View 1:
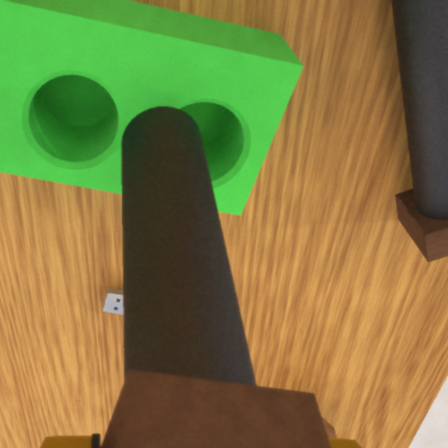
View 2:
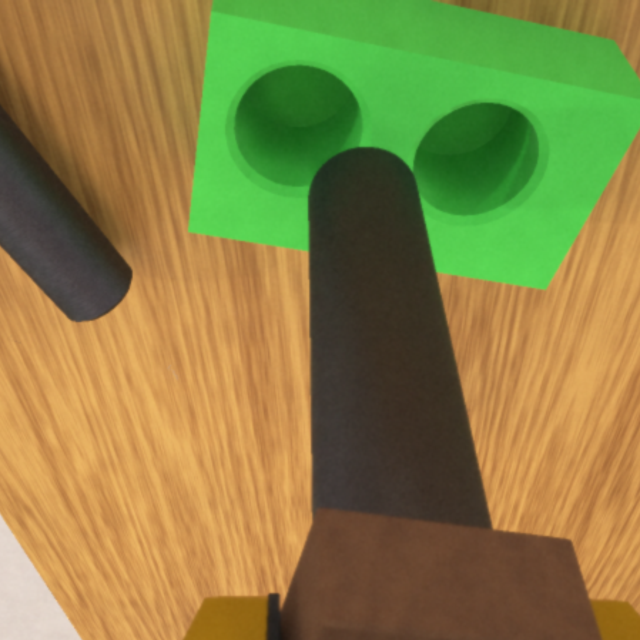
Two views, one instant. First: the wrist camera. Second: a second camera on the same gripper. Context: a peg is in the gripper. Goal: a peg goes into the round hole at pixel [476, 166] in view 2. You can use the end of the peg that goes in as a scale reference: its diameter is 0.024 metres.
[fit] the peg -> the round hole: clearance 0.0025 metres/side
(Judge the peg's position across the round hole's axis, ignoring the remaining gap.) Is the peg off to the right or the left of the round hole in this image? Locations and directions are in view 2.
The left
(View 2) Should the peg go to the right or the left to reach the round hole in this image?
The right
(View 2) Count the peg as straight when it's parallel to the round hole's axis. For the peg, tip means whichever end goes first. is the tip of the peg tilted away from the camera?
yes
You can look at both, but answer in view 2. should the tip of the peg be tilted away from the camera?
no
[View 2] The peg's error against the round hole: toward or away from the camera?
Toward
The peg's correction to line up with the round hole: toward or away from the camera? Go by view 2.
Away
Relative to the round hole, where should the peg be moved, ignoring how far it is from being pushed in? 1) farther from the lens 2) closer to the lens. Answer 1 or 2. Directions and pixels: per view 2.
1
